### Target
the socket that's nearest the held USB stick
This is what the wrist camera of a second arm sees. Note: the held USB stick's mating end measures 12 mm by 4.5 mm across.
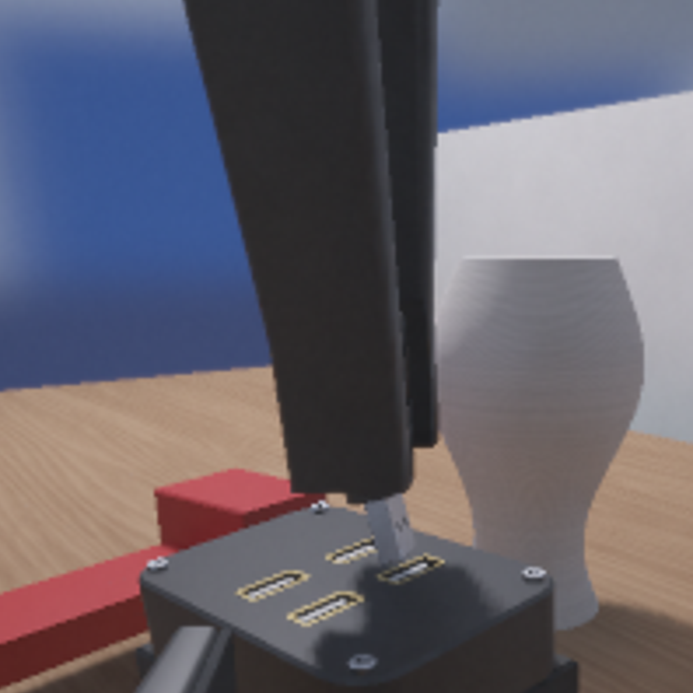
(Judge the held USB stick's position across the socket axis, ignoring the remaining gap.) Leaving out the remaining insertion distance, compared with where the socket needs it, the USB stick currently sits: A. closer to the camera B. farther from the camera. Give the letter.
A

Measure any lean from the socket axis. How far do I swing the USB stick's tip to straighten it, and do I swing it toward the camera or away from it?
12°, away from the camera

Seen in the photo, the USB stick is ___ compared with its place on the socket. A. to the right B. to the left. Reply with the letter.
B

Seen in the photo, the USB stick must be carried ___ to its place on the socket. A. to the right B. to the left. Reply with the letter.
A

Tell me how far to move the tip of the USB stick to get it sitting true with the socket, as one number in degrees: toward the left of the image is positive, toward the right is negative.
11°
